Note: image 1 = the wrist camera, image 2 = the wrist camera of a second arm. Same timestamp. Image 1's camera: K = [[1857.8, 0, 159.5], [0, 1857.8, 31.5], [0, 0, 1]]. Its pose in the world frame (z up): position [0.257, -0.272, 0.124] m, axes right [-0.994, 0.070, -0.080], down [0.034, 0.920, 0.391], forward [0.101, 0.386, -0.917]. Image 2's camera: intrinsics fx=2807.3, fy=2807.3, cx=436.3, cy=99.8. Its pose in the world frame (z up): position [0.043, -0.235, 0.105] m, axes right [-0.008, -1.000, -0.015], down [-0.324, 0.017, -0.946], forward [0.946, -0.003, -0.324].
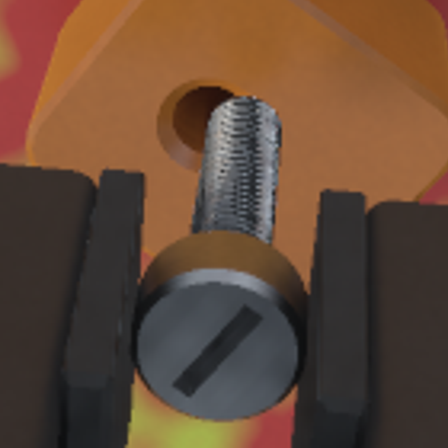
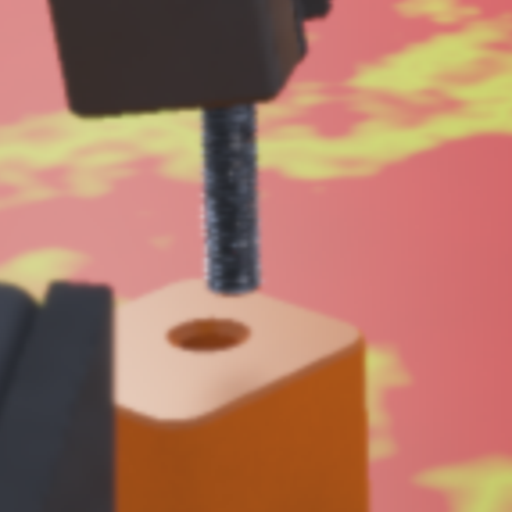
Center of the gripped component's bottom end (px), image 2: (233, 286)
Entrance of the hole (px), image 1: (209, 126)
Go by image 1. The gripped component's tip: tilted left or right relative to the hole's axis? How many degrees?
1 degree right
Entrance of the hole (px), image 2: (208, 334)
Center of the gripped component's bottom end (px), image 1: (245, 127)
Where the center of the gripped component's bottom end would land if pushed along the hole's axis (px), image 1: (248, 92)
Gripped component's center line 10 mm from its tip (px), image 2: (230, 176)
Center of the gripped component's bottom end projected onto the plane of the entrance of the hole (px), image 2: (236, 347)
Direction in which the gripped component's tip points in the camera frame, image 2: [0.01, 0.95, 0.31]
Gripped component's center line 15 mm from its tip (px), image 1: (231, 237)
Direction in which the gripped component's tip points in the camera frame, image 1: [0.10, -0.38, 0.92]
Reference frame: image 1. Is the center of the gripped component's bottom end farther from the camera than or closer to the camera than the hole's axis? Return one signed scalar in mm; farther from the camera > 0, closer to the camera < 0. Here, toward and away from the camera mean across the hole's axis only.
-3
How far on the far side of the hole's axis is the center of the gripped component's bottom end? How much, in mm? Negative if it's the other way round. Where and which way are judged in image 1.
-3
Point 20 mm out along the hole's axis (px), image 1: (191, 272)
